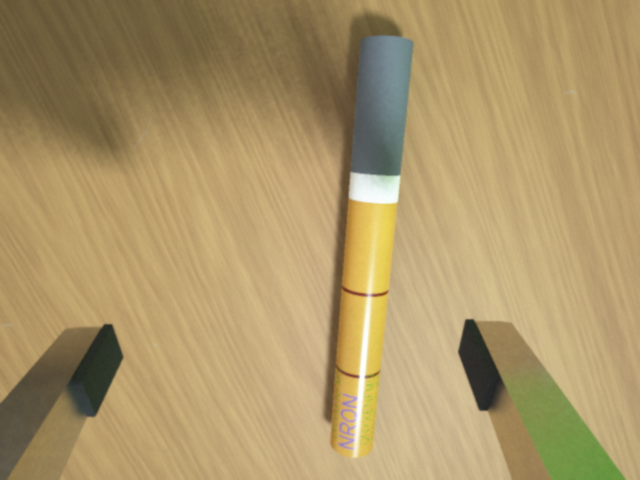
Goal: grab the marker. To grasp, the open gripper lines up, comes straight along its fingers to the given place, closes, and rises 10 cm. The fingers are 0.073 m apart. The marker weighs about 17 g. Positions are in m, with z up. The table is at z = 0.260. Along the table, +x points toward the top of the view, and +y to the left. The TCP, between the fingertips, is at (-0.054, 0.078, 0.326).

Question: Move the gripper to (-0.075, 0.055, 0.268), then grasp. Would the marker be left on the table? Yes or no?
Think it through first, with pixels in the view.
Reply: Open fingertips: (263, 323) and (472, 321)
Their height above the table: 0.008 m
Way in: clear.
The fingers overlap it by 0.010 m from their tips.
Width at the pads: 0.015 m
Once gripped, the pads press on it head-on.
Weight: about 17 g
Center of mass: (367, 261)
The pads can hold that.
Answer: No
